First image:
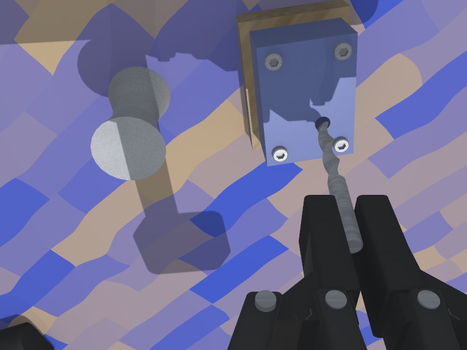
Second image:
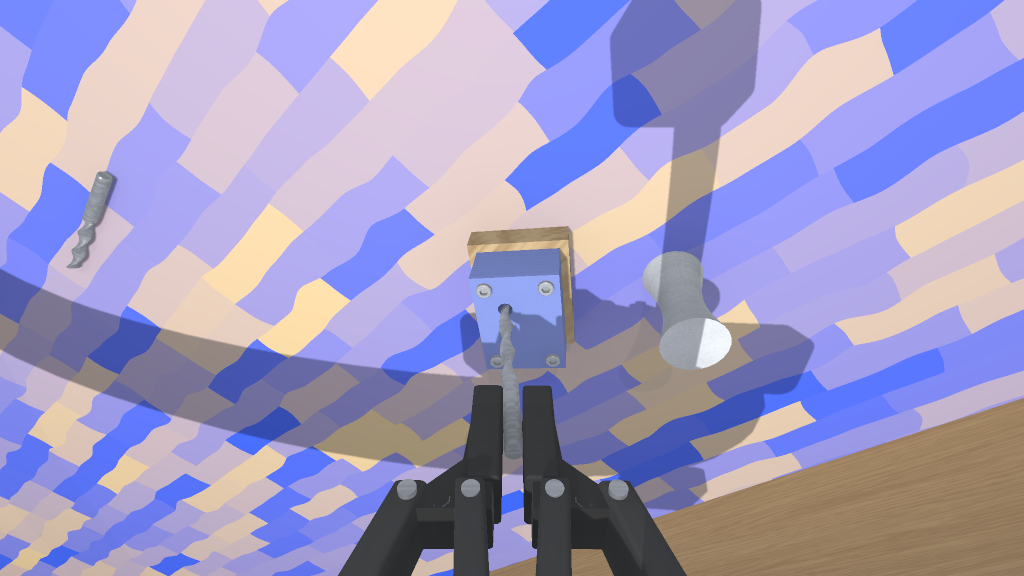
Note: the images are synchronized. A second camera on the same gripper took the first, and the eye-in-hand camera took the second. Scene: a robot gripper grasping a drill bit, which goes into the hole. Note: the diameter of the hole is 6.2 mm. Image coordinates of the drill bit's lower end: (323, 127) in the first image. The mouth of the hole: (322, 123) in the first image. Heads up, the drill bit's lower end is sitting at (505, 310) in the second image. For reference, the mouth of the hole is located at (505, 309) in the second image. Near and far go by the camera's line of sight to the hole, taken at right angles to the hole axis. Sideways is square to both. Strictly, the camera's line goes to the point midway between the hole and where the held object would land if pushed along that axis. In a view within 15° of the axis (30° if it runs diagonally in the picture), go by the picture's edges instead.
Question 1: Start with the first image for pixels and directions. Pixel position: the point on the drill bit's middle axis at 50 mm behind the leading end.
(342, 205)
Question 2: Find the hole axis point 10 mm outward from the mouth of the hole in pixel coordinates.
(329, 136)
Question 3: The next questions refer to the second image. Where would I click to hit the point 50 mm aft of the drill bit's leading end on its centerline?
(511, 406)
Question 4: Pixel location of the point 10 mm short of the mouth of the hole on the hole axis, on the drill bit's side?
(502, 325)
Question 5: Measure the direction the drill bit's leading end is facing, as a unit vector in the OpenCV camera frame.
[-0.05, -0.58, 0.81]
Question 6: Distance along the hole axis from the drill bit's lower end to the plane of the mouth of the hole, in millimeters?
1.3 mm
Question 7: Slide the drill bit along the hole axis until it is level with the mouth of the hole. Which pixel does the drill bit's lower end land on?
(505, 308)
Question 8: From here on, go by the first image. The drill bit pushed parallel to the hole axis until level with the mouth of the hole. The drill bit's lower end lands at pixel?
(322, 125)
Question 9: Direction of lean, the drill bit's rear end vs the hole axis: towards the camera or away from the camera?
towards
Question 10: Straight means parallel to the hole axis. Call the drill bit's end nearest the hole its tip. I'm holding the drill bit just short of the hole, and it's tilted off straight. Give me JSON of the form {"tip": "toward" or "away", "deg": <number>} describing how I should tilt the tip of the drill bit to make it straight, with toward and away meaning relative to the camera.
{"tip": "toward", "deg": 5}
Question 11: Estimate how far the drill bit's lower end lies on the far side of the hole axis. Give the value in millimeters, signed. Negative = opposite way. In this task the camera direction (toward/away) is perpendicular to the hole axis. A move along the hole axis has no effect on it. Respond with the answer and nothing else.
0.6
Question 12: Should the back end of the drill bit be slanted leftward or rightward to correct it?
It should be slanted rightward.
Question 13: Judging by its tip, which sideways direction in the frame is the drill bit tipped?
Right
